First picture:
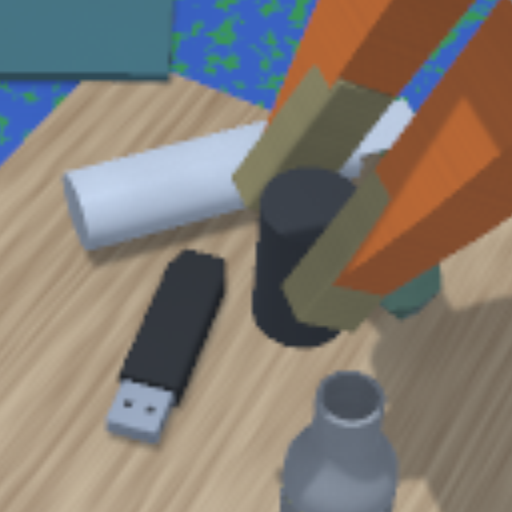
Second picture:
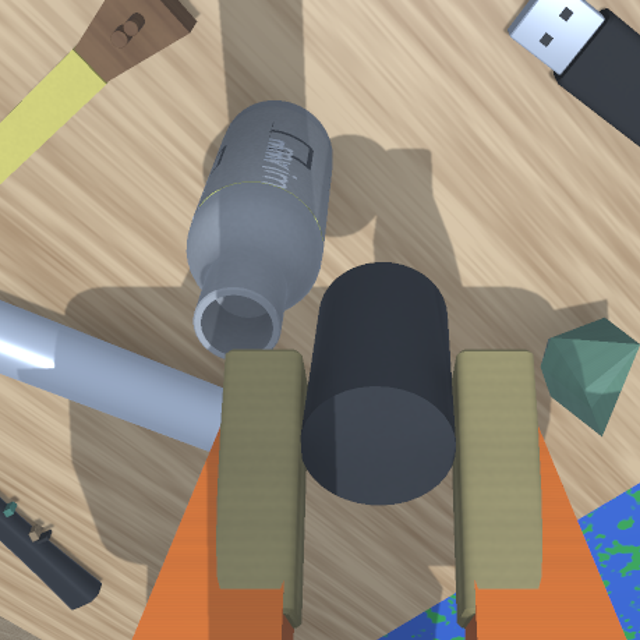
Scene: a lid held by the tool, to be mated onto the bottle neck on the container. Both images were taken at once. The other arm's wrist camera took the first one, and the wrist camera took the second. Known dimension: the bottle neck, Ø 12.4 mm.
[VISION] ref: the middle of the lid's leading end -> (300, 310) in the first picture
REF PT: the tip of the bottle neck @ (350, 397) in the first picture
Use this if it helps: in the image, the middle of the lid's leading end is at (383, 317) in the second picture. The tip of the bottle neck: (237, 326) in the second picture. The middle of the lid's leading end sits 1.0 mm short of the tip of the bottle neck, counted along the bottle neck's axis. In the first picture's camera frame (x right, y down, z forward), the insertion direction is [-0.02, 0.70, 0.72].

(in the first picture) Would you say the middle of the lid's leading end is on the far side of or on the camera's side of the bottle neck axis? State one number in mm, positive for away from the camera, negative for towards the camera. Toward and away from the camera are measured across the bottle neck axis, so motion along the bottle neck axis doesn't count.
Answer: +18
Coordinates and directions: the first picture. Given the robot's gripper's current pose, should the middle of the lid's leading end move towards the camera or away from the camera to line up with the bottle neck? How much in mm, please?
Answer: 18 mm towards
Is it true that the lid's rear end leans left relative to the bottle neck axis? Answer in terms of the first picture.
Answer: No
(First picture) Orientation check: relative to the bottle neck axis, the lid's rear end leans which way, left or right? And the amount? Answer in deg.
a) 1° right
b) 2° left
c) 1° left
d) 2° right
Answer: d
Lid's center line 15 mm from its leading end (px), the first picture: (306, 256)
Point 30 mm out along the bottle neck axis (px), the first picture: (364, 284)
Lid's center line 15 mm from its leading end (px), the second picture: (380, 381)
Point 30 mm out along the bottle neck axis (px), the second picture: (204, 464)
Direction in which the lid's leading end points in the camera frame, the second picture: [0.03, -0.60, 0.80]
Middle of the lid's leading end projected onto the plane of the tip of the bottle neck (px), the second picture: (383, 314)
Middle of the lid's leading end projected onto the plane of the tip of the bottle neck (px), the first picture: (300, 313)
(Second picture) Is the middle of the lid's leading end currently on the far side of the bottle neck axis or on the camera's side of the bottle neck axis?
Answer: Camera's side
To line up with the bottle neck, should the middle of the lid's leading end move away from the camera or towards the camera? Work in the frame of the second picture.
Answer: Away
